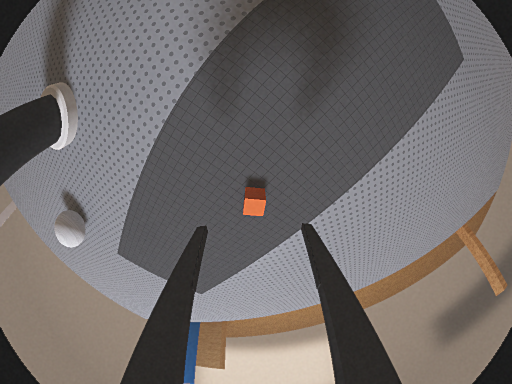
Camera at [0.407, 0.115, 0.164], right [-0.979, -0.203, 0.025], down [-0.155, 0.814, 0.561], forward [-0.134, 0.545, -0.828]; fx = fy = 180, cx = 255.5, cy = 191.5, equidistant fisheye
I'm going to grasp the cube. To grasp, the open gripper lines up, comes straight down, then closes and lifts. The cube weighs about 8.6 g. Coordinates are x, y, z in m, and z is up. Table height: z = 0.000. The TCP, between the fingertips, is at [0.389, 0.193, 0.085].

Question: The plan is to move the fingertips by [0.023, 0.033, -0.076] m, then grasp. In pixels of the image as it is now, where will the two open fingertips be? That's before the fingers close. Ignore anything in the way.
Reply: [198, 195] and [254, 194]

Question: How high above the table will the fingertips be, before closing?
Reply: 0.009 m

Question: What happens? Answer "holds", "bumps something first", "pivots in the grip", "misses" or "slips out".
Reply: bumps something first

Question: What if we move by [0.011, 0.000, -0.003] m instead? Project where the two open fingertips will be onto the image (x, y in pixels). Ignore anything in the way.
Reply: [192, 222] and [284, 221]

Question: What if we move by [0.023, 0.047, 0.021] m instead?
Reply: [173, 283] and [251, 287]
